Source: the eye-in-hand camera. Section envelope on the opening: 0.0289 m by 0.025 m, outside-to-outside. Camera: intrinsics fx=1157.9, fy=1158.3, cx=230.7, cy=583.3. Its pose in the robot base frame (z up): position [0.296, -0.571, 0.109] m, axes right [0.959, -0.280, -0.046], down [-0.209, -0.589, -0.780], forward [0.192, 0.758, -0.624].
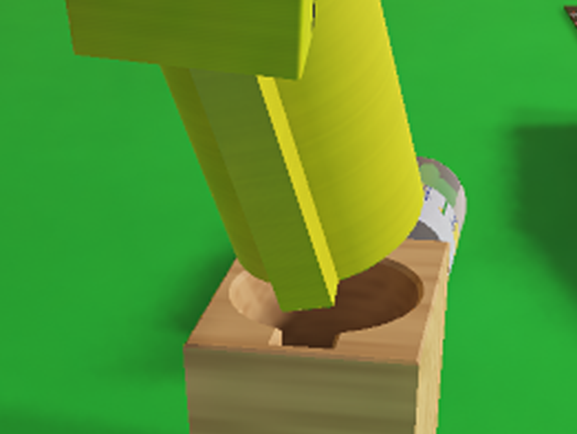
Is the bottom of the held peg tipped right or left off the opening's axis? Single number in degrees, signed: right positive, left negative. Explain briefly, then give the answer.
Bottom at (327, 221)
10 mm back along its center line: (306, 153)
If it were straight, that would be at (328, 139)
The difference has a component of 21.5 px left
At about 8.46 px/mm, that's 21.5 / 8.46 = 2.5 mm
Its tail end leans asin(2.5 / 10) = 14° that way, so its bottom points right
Final answer: 14
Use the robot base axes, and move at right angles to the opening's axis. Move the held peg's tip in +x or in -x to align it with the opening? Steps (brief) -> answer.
Move right ≈ -0.2 mm, along [0.94, -0.34, 0.00]
Move away from the camera ≈ 6.9 mm, along [0.34, 0.94, 0.00]
x: -0.2 × 0.94 + 6.9 × 0.34 = 2.2 mm
Final answer: +x
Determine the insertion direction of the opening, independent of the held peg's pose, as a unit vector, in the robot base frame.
[0.00, 0.00, -1.00]
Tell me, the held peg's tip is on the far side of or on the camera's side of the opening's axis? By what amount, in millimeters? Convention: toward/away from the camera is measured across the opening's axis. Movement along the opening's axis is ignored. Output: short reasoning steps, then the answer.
Bottom at (327, 221), opening at (325, 288)
Gap along the axis ≈ 12.1 mm
Pushed straight in, it lands at (327, 311)
Its miss has a component of 22.6 px towards the camera
Scale that way ≈ 3.26 px/mm
Offset = 22.6 / 3.26 = 6.9 mm
Final answer: Camera's side, 6.9 mm
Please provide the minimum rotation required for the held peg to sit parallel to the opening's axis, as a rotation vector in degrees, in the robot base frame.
[-10, 20, 0]
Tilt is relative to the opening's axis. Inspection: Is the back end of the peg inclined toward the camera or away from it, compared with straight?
The back end is inclined 16° toward the camera.
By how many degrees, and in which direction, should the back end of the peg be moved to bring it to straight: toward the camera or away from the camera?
16°, away from the camera
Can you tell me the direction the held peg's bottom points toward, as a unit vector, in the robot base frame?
[0.33, 0.17, -0.93]
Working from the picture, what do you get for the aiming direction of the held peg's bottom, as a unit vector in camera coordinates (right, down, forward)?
[0.31, 0.55, 0.77]
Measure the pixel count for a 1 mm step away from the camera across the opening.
3.2
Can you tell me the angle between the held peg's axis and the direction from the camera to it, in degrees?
54°
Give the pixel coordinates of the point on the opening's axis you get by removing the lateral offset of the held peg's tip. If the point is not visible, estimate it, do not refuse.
(326, 201)
